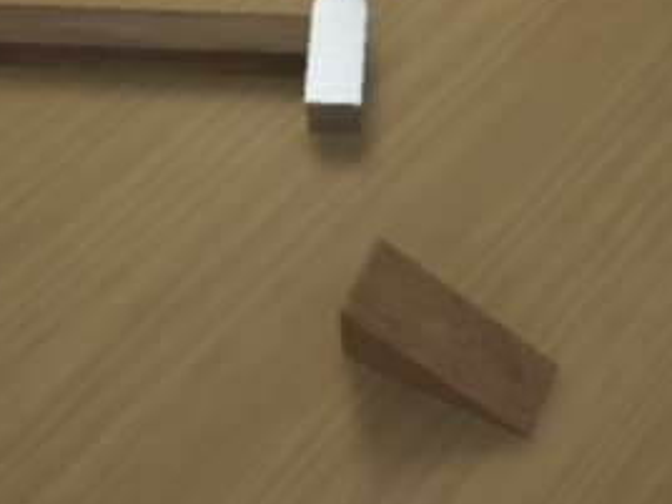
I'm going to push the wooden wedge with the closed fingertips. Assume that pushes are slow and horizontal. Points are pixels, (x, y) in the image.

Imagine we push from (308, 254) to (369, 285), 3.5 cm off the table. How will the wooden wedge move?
It slides along with almost no turn.
